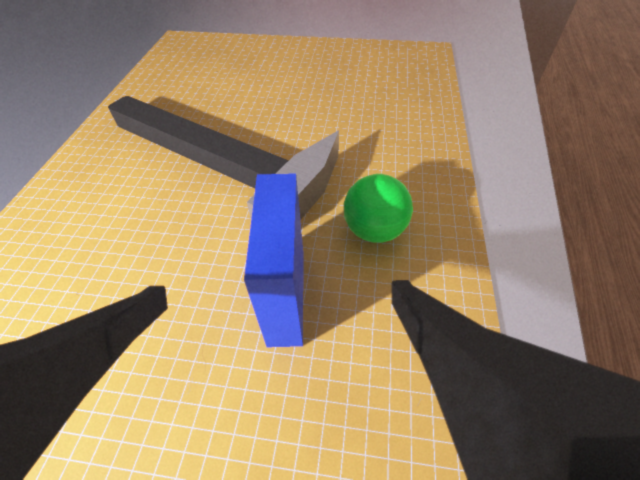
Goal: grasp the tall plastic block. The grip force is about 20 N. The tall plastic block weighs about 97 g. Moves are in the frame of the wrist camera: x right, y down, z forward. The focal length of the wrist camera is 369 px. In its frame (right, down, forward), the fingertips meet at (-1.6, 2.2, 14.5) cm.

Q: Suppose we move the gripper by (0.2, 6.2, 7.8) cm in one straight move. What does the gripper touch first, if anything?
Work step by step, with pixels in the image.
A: Path of the gripper's tip: (279, 294) to (296, 378)
Height above the table: 8.4 cm to -1.7 cm
After 8.1 cm, a finger hits the table at (214, 377).
Answer: The table

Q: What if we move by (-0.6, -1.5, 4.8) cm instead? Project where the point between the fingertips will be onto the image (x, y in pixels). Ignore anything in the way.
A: (277, 251)

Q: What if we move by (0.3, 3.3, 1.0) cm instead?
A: (288, 371)

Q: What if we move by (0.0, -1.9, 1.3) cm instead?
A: (282, 245)

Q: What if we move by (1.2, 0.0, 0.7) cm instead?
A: (309, 292)
